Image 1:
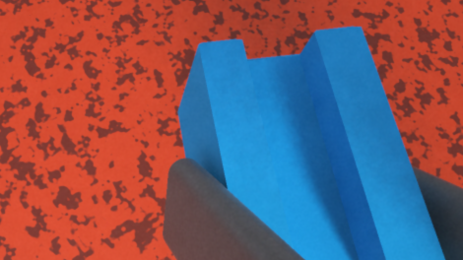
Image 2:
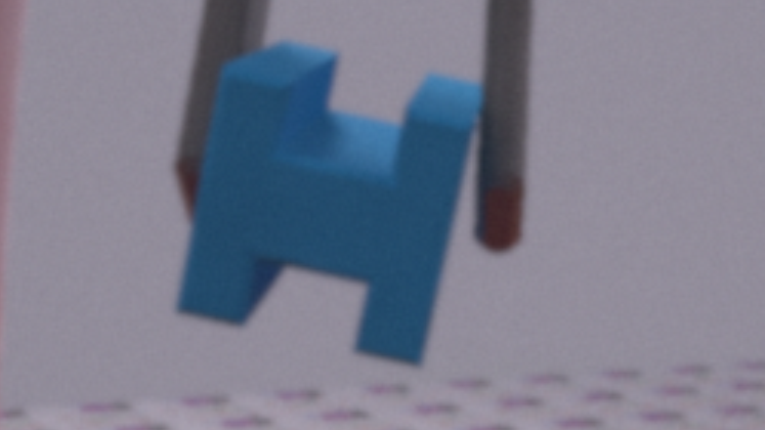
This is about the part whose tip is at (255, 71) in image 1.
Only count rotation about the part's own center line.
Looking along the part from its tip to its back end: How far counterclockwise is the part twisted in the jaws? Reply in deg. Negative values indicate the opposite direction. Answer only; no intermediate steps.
-9.8
